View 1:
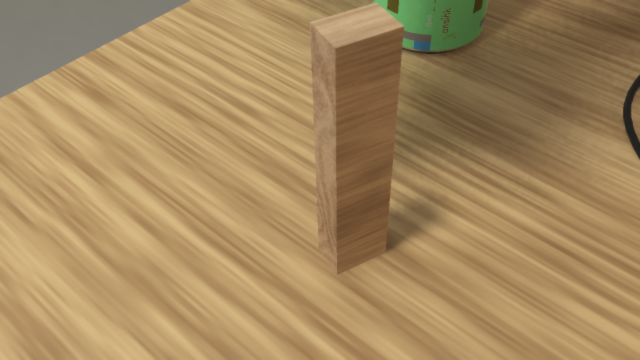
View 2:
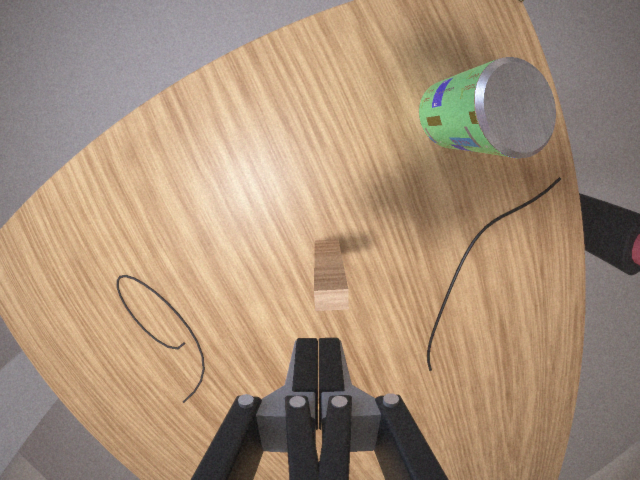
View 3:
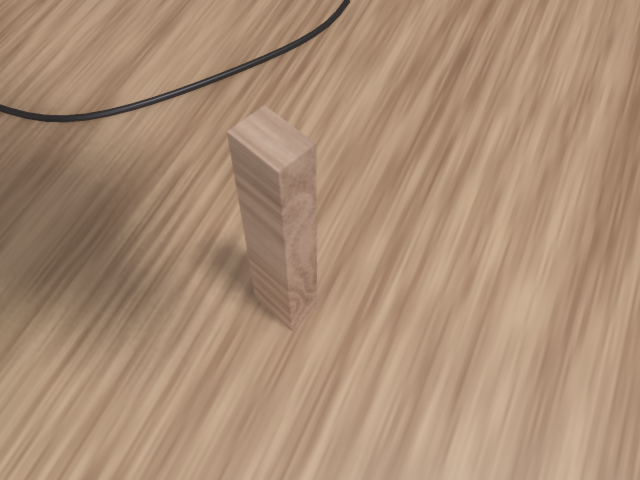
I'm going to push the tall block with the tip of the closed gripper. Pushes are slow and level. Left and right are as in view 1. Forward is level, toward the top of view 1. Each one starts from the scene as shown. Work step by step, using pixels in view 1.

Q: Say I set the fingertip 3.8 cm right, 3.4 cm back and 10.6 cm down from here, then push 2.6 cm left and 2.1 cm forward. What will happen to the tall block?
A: Center of mass: (353, 156)
Path: (427, 97) to (338, 58)
The push is 9.3 cm up, and the edge of the base is 0.9 cm past the center of mass.
Tipping takes table friction over about 0.1, and most tables have more.
Answer: It starts to tip over.

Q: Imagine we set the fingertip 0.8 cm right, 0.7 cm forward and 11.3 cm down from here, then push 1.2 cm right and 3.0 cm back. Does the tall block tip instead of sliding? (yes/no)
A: Center of mass: (353, 156)
Path: (325, 43) to (362, 95)
The push is 8.5 cm up, and the edge of the base is 0.8 cm past the center of mass.
Tipping takes table friction over about 0.1, and most tables have more.
Answer: yes
